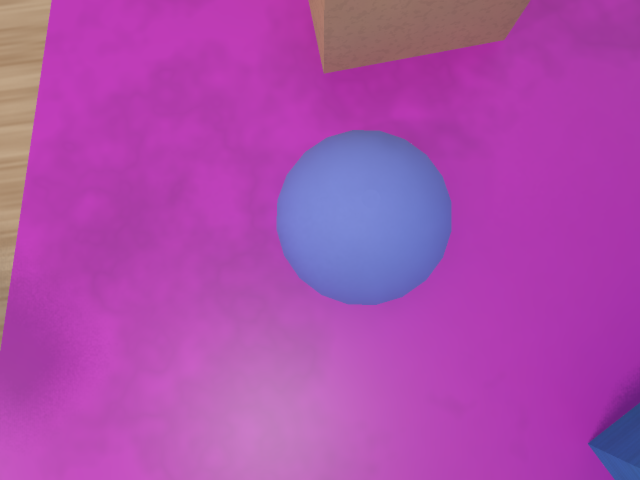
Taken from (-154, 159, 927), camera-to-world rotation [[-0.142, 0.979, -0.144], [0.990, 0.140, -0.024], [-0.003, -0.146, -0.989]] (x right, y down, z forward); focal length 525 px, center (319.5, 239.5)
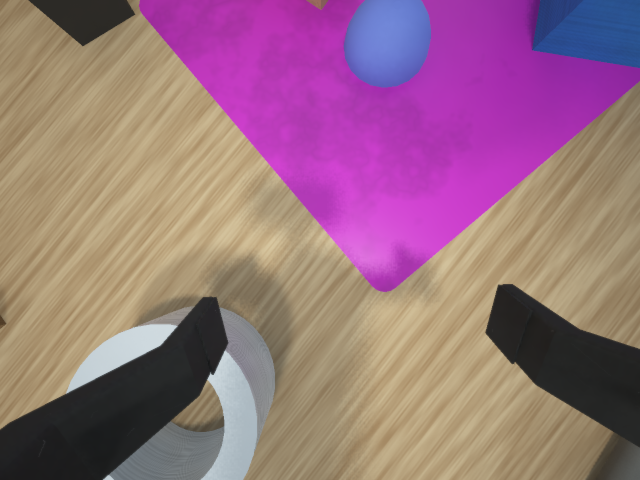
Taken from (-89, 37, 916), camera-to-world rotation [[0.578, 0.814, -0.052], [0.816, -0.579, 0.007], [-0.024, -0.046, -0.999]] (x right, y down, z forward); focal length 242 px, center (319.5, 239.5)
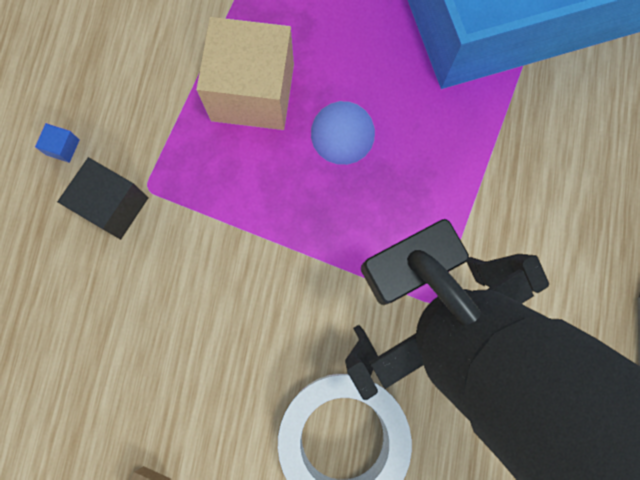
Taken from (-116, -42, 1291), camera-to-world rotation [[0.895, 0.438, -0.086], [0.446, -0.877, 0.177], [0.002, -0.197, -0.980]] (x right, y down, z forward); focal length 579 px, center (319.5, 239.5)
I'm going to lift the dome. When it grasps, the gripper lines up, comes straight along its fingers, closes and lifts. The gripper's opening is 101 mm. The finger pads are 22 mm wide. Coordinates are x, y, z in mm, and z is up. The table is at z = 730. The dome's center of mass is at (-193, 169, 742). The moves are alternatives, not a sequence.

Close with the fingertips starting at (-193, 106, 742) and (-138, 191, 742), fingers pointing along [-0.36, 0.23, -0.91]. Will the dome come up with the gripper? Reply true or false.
false

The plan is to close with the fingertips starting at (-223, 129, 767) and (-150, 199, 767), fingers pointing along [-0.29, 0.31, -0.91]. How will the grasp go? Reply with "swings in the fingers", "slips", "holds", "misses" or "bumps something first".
misses
